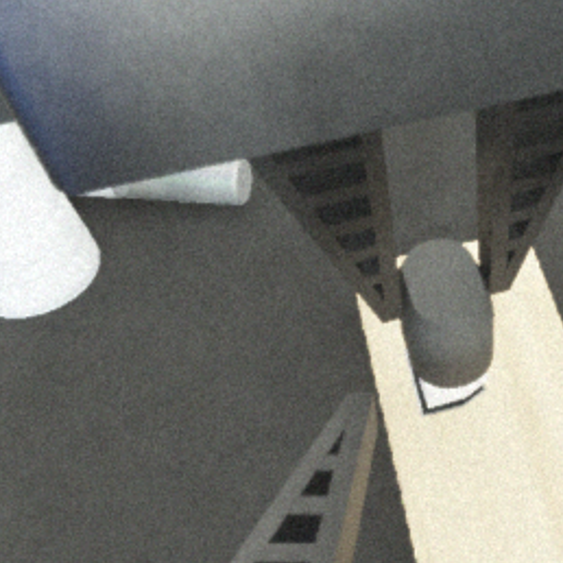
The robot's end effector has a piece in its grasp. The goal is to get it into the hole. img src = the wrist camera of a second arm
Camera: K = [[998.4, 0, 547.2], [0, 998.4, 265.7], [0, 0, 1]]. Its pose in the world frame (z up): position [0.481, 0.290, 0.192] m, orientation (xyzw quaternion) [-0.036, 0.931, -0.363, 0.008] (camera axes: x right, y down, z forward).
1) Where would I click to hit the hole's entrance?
(446, 374)
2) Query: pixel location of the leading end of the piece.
(448, 363)
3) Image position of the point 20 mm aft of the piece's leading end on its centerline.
(445, 314)
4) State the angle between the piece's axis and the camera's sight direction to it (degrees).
28.4
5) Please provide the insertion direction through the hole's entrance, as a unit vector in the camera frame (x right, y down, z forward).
[-0.01, 0.68, 0.74]
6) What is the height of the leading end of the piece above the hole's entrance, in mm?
8.4
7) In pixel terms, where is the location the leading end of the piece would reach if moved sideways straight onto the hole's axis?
(443, 351)
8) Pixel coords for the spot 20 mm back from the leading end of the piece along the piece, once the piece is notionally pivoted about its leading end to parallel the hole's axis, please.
(442, 302)
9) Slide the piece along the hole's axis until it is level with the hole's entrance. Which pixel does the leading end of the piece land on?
(450, 386)
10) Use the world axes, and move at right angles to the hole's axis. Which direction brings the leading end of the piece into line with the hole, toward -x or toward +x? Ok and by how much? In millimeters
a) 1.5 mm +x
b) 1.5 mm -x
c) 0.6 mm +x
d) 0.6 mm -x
a
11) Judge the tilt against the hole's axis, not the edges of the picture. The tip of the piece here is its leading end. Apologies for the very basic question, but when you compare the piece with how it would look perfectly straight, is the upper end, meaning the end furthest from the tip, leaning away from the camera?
No
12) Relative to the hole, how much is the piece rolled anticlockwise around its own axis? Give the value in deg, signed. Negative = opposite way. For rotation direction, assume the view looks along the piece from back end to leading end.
+2.7
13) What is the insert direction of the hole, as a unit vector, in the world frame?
[0.00, 0.00, -1.00]
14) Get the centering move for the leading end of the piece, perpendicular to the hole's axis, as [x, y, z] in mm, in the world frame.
[1.5, -3.1, 0.0]
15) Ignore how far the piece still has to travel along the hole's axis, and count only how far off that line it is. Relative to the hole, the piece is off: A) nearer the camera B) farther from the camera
A
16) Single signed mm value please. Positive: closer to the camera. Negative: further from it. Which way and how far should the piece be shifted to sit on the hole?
-3.4
